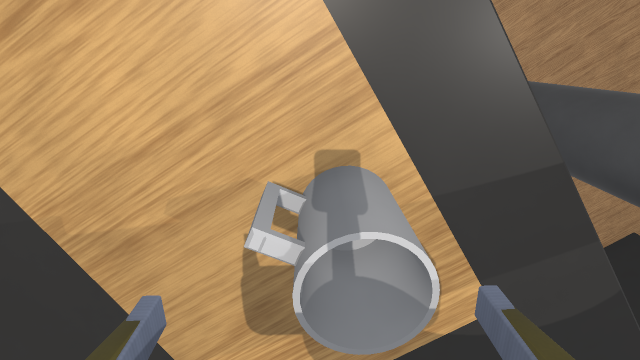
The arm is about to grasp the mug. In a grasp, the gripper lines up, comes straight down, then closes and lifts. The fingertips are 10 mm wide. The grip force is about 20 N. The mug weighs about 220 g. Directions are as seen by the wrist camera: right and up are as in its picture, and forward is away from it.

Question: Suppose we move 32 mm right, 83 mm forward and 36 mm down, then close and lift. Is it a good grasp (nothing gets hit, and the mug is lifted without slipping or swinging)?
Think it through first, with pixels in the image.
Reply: Open fingertips: (282, 319) and (467, 313)
Their height above the table: 74 mm
Way in: clear.
The fingers overlap it by 27 mm from their tips.
They meet a corner or a slope.
That's too steep for friction to hold.
Answer: No.

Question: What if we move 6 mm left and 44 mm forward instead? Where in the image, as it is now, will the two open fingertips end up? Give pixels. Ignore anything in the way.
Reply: (193, 275) and (422, 268)

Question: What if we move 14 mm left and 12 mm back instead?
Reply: (103, 324) and (449, 313)
